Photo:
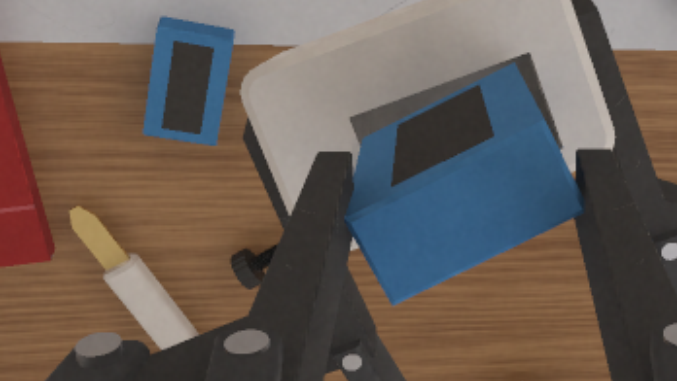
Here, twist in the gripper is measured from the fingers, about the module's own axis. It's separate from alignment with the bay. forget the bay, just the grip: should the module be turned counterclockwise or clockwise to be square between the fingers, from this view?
clockwise
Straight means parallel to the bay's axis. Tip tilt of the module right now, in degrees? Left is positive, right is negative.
+2°
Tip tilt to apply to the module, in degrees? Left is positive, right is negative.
-2°
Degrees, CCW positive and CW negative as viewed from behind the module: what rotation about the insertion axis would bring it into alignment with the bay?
-7°
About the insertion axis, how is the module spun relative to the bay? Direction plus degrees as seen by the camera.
CCW 7°
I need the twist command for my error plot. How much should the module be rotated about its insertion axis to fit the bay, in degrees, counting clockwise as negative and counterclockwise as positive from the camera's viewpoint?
-7°
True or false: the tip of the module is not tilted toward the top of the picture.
False
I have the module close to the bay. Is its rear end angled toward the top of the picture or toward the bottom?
Bottom
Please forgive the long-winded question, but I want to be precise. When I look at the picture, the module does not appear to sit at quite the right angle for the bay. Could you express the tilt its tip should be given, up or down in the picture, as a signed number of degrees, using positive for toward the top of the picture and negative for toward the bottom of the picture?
-3°
